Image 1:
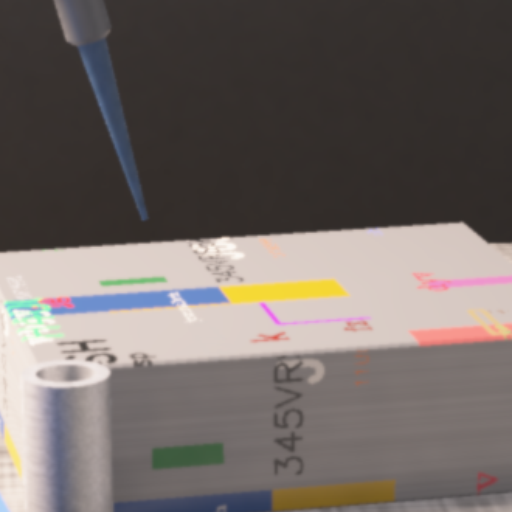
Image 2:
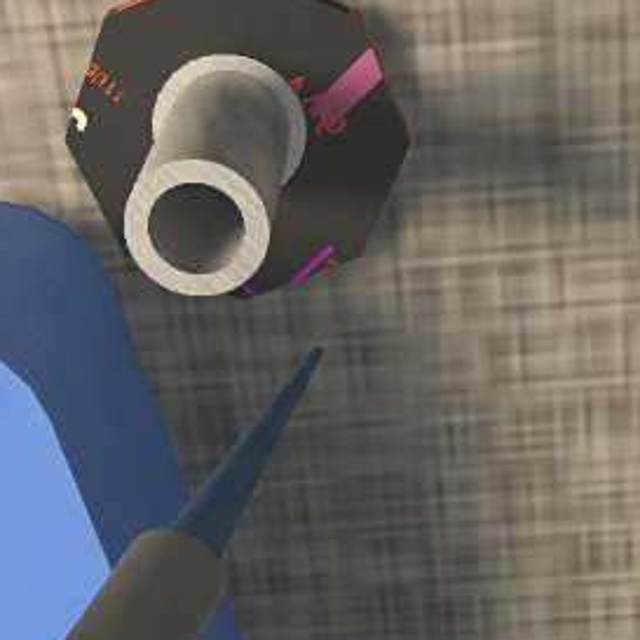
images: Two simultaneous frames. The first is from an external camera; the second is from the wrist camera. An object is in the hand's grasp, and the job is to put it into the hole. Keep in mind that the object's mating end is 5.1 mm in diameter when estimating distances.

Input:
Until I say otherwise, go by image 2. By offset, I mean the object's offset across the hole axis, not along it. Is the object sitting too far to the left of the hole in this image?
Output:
No

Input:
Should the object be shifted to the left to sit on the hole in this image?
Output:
Yes

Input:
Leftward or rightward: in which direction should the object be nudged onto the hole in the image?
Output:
Leftward

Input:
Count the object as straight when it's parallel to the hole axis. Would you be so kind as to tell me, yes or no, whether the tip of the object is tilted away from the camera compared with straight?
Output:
No

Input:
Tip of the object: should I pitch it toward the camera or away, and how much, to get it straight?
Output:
Away, 8°

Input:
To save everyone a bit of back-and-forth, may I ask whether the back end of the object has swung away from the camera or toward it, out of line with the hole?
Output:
Away

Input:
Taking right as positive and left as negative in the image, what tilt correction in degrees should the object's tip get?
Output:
-14°

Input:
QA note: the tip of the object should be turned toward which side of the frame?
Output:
Left
